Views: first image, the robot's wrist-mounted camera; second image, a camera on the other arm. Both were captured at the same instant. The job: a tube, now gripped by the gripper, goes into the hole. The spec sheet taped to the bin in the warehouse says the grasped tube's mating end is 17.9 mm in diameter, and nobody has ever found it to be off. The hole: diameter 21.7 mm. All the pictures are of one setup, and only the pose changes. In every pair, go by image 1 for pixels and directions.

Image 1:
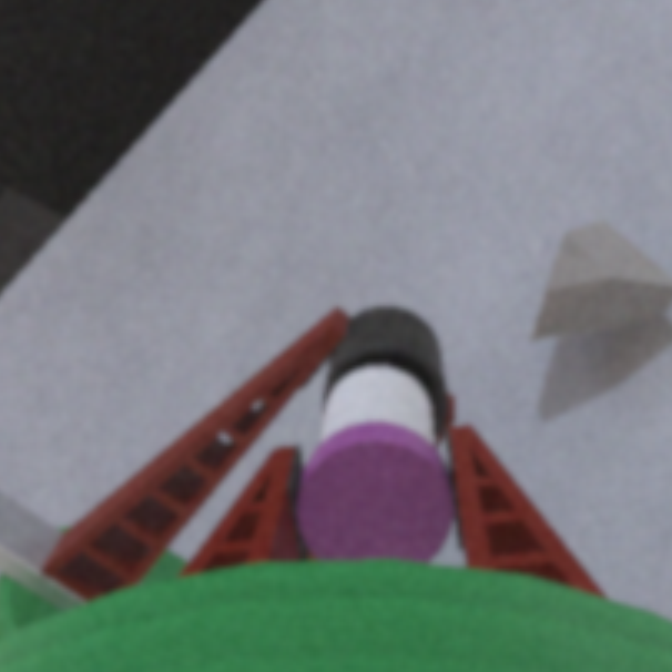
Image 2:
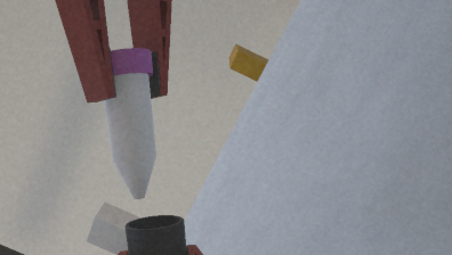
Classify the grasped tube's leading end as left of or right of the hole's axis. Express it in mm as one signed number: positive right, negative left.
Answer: -1.3
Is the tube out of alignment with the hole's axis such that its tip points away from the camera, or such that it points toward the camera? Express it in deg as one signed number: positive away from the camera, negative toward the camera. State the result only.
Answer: 0.0
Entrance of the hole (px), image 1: (385, 405)

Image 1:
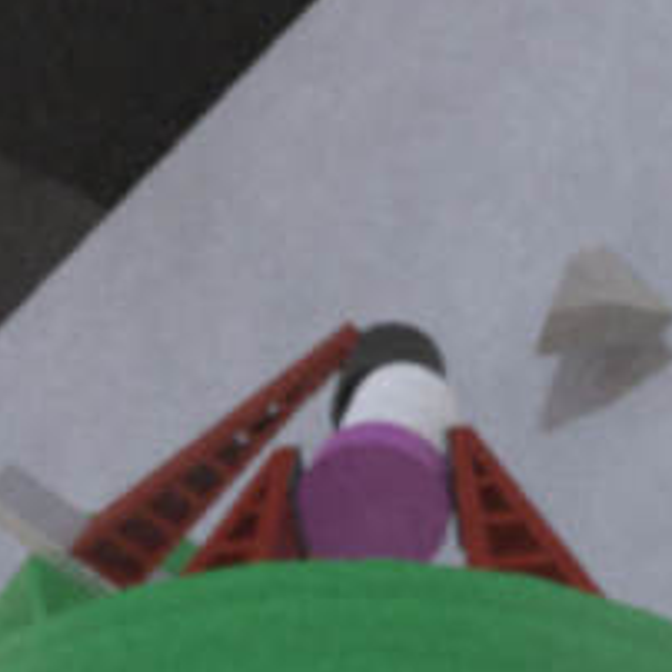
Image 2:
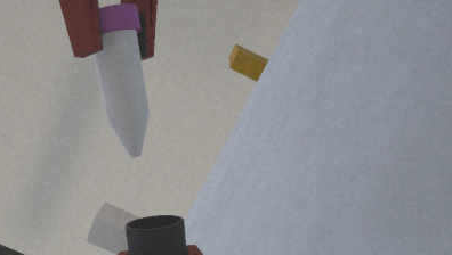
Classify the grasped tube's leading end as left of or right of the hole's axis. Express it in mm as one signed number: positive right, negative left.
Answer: 4.9
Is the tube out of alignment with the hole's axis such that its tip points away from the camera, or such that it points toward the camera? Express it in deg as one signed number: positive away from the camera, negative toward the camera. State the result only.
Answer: -1.1
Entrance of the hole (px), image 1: (387, 415)
